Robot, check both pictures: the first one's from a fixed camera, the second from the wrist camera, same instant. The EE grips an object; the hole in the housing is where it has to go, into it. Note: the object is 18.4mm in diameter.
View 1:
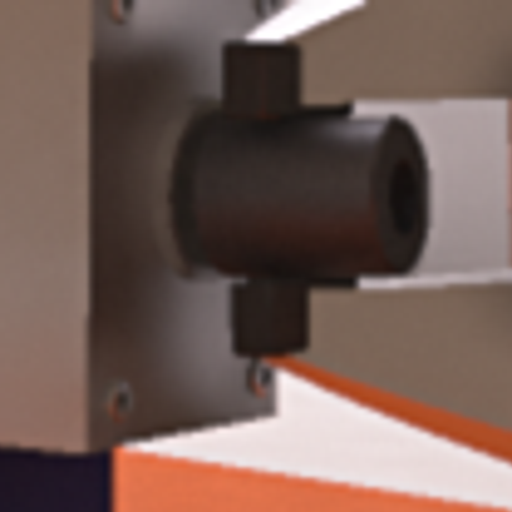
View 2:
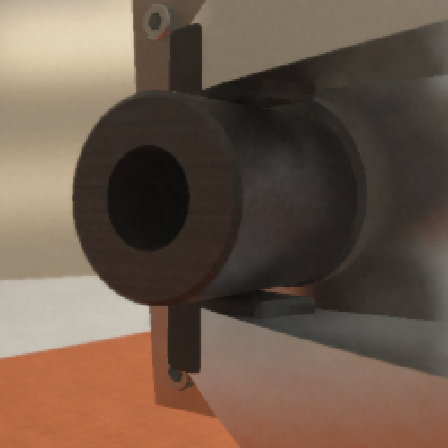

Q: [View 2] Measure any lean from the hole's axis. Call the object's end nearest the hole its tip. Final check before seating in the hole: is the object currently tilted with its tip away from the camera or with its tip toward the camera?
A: It is tilted with its tip 6.8° away from the camera.
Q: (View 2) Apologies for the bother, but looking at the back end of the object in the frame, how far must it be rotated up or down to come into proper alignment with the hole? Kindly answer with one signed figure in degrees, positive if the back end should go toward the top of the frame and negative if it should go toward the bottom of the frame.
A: -3.6°
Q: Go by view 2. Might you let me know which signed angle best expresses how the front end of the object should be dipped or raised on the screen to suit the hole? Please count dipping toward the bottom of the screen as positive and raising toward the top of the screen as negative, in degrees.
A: -3.6°
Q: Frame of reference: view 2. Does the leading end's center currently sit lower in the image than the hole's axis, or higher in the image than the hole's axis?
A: Lower
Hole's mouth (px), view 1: [215, 190]
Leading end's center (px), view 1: [227, 198]
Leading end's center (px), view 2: [278, 198]
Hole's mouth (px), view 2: [282, 190]
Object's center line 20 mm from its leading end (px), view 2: [165, 198]
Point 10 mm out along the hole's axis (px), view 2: [223, 197]
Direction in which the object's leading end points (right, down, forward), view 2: [0.57, 0.04, 0.82]
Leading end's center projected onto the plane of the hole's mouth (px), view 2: [286, 198]
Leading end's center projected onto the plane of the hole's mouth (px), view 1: [217, 197]
